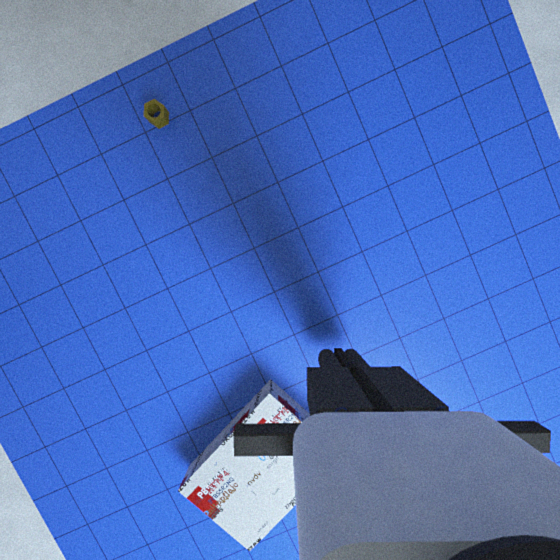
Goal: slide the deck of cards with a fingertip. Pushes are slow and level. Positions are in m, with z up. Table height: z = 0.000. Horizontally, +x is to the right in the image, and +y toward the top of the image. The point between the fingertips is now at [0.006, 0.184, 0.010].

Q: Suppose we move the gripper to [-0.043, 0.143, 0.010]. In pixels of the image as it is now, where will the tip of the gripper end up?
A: [263, 417]

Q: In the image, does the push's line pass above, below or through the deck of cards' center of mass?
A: Above it

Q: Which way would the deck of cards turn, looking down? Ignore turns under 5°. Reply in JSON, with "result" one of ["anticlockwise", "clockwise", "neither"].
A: {"result": "anticlockwise"}

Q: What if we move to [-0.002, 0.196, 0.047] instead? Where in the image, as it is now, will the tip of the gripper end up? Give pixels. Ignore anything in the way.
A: [341, 364]

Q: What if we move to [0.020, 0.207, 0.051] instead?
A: [389, 346]

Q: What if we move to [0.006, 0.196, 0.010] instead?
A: [337, 341]
